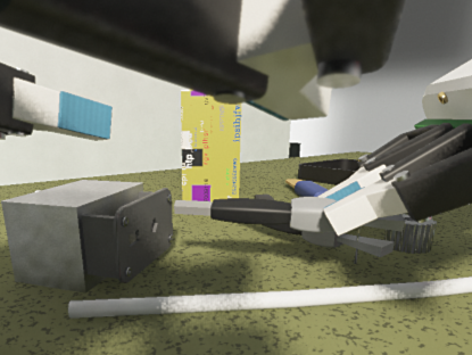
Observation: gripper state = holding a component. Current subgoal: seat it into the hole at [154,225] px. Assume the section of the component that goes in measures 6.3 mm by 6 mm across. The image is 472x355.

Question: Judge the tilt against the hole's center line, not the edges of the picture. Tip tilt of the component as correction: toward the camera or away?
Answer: As correction, the tip should be tilted 6° away from the camera.
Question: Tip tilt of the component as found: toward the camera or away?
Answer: As found, the tip is tilted 6° toward the camera.
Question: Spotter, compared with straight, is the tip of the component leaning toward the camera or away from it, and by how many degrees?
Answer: Toward the camera, 6°
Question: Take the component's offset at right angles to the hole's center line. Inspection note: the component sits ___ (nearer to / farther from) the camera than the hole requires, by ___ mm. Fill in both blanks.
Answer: Nearer to, 2.4 mm
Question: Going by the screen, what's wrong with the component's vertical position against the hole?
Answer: It's high
